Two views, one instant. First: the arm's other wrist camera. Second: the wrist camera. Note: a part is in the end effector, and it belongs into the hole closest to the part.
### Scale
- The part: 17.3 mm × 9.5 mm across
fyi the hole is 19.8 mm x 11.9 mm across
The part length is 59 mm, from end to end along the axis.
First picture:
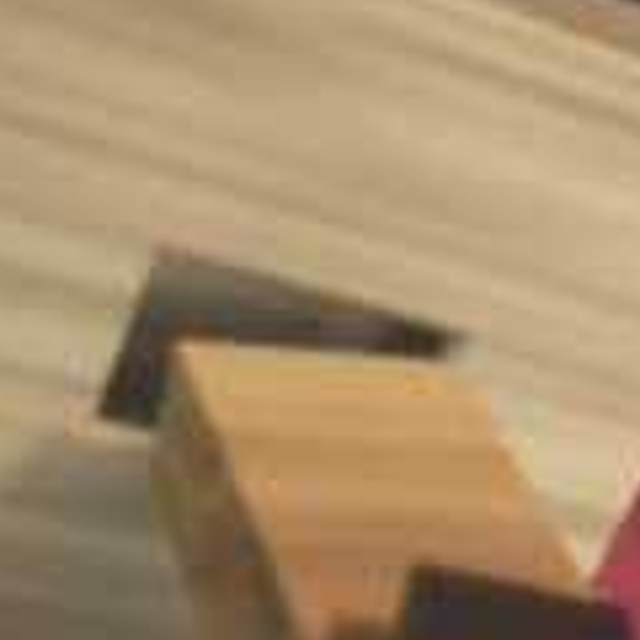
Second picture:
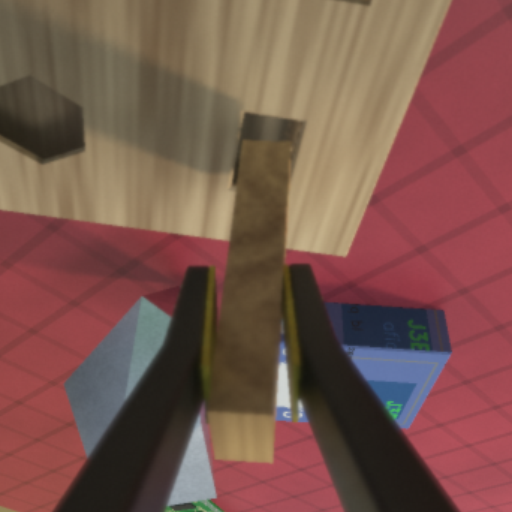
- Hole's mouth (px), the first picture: [277, 386]
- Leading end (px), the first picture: [303, 422]
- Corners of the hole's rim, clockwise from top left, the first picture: [159, 256], [458, 341], [382, 501], [91, 432]
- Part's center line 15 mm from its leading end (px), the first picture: [376, 573]
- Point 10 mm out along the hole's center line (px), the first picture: [319, 473]
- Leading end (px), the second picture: [266, 174]
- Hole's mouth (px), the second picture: [264, 157]
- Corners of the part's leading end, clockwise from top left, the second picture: [242, 140], [291, 141], [288, 205], [245, 203]
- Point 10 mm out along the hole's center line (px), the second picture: [263, 189]
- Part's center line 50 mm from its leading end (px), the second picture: [247, 387]
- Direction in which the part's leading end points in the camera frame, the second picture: [0.07, -0.81, 0.59]
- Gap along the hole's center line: 5.2 mm
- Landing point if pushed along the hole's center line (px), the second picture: [267, 158]
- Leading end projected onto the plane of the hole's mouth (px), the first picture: [282, 378]
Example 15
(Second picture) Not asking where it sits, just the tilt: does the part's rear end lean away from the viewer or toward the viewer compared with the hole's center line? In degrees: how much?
Away, 2 deg
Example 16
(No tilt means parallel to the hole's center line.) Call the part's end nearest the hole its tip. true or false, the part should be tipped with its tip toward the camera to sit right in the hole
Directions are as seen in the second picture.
false
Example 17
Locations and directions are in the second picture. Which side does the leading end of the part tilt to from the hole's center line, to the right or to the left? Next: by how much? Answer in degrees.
Right, 2 deg
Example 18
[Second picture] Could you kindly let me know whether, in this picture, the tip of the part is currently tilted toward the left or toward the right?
The tip is tilted toward the right.
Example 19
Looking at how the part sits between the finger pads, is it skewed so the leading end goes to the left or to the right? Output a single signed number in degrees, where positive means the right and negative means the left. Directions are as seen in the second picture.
5
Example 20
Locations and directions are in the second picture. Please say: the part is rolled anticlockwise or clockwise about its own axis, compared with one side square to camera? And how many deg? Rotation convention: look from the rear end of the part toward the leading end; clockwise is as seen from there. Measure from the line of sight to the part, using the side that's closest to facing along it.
Anticlockwise, 4 deg
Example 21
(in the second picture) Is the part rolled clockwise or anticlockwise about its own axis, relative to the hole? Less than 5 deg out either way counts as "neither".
Anticlockwise
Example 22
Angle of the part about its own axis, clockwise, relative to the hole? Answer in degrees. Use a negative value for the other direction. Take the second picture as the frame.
-10
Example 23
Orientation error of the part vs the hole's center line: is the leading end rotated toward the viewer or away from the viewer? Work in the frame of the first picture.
Toward
